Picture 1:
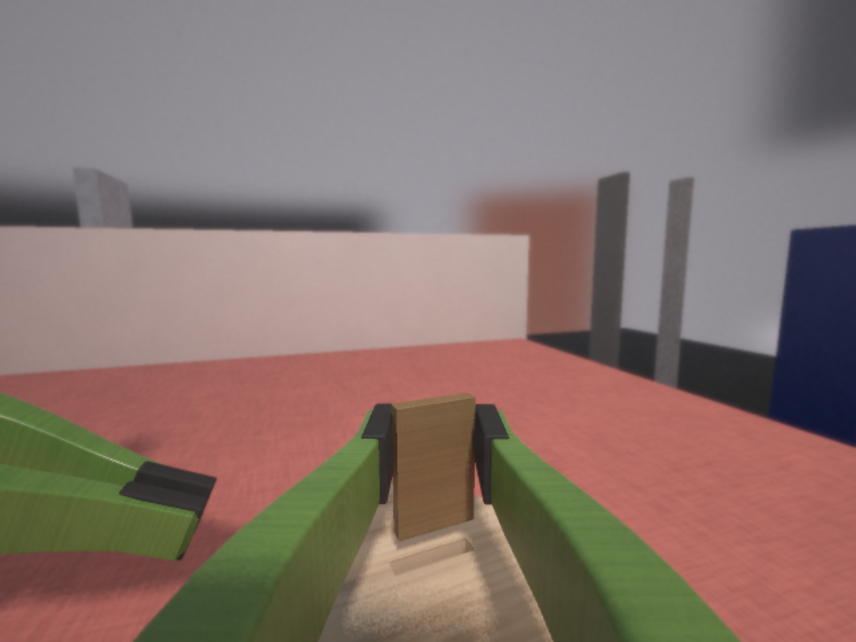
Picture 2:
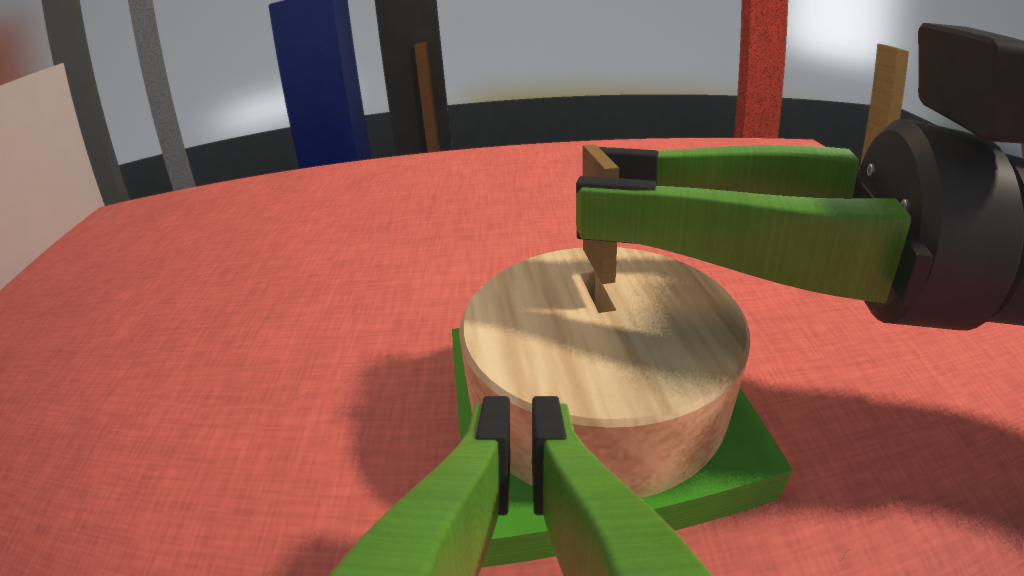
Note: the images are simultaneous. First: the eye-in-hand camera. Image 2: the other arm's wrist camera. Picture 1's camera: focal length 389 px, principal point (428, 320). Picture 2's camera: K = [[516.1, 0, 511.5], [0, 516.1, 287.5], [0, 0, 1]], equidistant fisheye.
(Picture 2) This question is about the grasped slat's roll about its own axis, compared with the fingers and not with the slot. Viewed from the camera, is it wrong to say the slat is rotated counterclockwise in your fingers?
No
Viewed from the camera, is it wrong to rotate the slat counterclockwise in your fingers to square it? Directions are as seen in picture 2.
Yes
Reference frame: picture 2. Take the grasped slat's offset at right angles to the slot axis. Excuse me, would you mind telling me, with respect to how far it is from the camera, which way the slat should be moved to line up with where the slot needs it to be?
Nearer the camera
